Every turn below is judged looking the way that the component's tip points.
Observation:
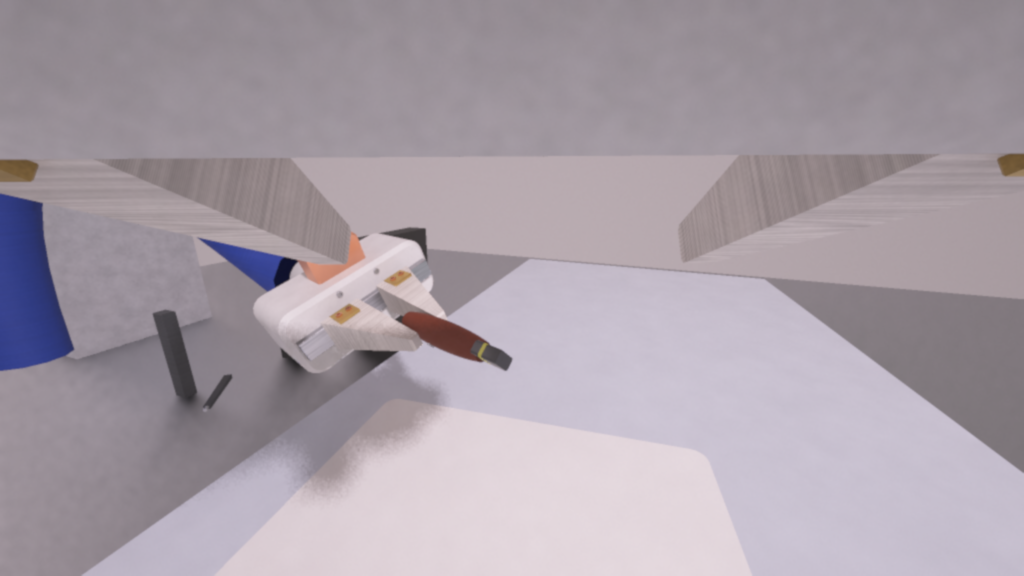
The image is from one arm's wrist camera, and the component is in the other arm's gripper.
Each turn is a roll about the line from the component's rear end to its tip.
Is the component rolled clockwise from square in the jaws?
Yes
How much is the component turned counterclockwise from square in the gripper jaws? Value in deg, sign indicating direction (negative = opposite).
-24
